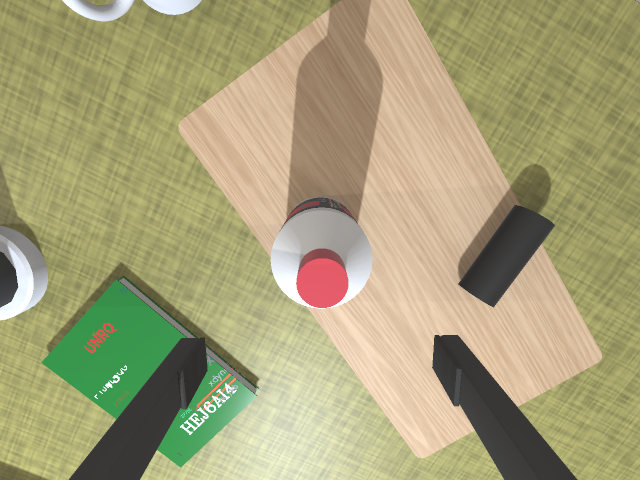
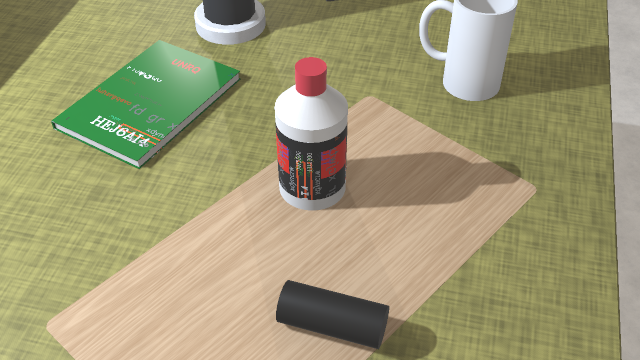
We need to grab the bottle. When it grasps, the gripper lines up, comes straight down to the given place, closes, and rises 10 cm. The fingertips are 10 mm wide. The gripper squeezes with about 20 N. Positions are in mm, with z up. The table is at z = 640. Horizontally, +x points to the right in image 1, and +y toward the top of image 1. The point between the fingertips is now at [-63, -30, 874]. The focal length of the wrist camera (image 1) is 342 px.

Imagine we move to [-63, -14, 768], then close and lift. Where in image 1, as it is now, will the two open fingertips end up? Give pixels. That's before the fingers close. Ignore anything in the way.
[263, 230] and [374, 229]

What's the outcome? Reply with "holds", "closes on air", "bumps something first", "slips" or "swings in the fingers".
closes on air
